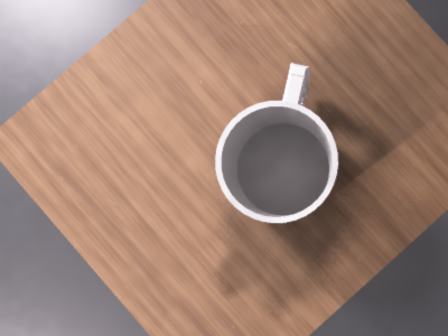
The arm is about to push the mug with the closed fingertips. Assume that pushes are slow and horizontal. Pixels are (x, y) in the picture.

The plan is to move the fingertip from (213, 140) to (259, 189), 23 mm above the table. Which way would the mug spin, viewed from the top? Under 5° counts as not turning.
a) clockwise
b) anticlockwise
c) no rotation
b
